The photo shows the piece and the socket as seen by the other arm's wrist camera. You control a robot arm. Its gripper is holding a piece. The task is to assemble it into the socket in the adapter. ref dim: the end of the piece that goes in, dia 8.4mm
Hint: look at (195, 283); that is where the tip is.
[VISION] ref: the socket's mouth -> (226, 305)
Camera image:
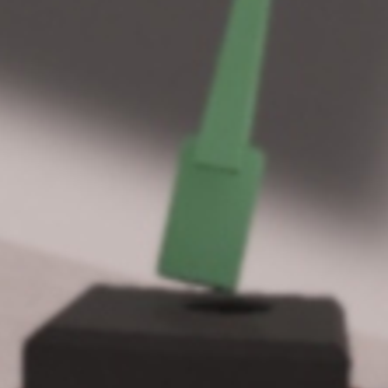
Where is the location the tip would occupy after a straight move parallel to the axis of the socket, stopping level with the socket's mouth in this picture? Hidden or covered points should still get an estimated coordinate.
(194, 310)

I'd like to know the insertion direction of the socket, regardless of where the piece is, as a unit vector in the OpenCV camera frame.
[-0.04, 1.00, -0.08]

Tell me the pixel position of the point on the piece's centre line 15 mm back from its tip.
(226, 137)

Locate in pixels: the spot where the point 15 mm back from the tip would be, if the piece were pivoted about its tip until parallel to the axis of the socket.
(202, 131)

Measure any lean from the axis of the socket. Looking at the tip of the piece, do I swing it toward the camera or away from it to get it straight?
Away

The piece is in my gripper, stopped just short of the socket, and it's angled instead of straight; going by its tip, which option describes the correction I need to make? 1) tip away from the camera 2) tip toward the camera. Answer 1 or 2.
1

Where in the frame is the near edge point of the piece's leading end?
(196, 281)

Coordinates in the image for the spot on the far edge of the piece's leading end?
(194, 285)

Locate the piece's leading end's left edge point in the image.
(156, 275)

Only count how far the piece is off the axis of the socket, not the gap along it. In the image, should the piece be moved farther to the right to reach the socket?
Yes

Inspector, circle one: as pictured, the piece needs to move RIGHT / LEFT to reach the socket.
Right

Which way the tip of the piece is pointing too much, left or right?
It points too much to the left.
